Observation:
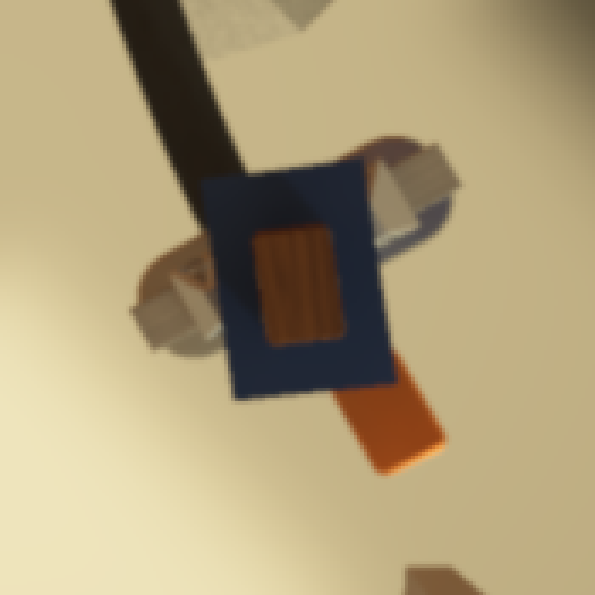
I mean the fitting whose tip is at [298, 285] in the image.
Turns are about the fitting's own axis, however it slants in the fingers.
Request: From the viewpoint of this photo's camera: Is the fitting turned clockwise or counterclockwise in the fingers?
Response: clockwise
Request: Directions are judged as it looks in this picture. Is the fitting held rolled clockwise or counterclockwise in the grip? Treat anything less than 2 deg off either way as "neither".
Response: clockwise
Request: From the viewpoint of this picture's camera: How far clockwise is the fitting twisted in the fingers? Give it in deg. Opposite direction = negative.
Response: 21
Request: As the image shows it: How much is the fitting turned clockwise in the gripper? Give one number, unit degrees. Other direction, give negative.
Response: 21
